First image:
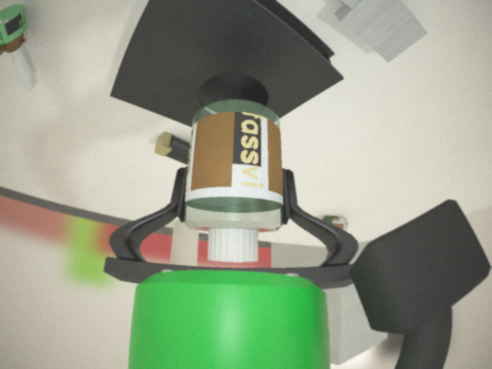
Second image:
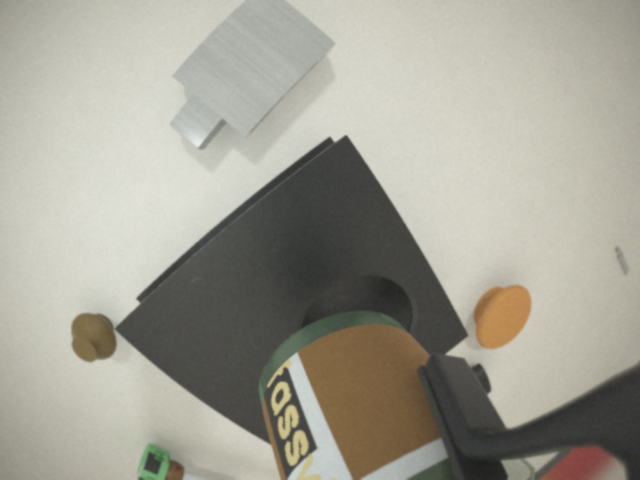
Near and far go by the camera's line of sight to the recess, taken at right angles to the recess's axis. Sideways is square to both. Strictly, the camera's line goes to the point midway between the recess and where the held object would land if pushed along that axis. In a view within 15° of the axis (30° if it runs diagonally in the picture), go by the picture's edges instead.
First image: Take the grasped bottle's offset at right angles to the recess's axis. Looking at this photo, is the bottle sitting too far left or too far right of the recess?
It's sitting too far right.

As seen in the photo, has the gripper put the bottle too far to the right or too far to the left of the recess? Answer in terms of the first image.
It has put it too far to the right.

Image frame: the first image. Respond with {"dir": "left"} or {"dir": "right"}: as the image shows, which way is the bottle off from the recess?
{"dir": "right"}

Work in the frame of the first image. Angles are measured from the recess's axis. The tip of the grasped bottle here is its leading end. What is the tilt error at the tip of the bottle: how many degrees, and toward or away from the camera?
8° toward the camera

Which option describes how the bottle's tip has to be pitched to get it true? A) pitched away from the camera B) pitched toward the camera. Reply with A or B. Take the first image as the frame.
A

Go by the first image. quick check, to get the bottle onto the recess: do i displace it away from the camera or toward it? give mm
away from the camera, 16.3 mm

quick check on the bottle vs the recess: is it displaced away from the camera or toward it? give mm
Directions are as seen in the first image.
toward the camera, 16.3 mm

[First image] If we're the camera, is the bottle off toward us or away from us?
toward us
